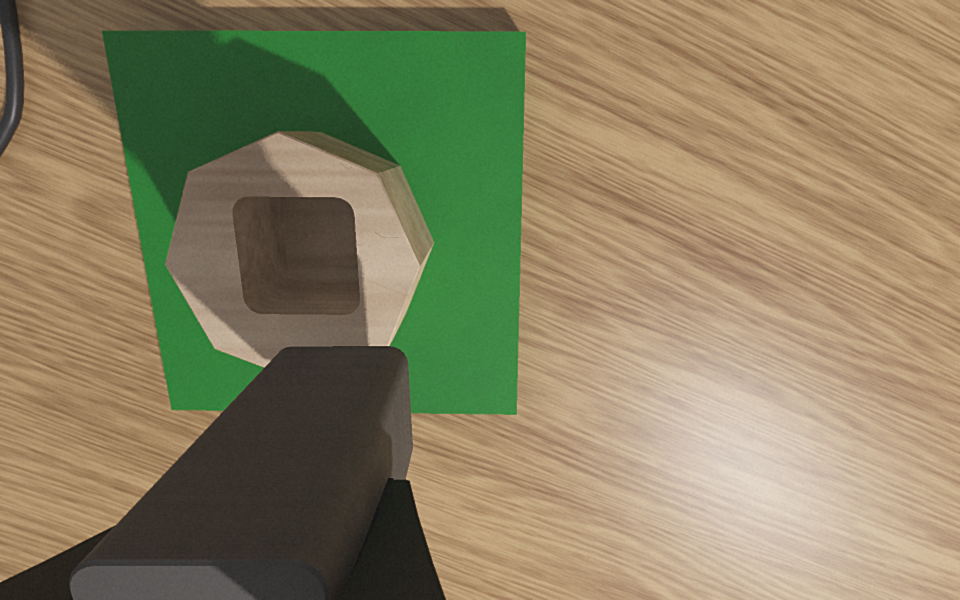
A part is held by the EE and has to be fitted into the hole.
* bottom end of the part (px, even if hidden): (346, 405)
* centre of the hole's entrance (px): (297, 257)
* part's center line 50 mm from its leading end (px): (263, 564)
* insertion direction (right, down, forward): [0.02, -0.29, 0.96]
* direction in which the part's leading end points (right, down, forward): [0.01, -0.30, 0.95]
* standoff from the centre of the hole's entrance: 23 mm
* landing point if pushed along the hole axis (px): (367, 366)
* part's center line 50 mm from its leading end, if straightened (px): (260, 561)
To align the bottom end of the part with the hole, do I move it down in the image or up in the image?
up
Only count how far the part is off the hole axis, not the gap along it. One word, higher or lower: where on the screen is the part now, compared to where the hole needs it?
lower
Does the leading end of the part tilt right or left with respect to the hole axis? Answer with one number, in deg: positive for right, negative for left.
-0.5
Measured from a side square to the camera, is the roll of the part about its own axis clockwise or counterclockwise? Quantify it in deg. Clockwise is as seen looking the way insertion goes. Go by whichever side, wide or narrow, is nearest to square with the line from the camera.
counterclockwise, 29.0 degrees
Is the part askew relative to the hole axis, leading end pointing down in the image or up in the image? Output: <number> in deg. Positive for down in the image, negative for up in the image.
-0.7
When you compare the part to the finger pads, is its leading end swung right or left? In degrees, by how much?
0.0 degrees
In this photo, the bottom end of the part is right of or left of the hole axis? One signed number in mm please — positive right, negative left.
17
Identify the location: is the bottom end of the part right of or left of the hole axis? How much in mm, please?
right, 17 mm
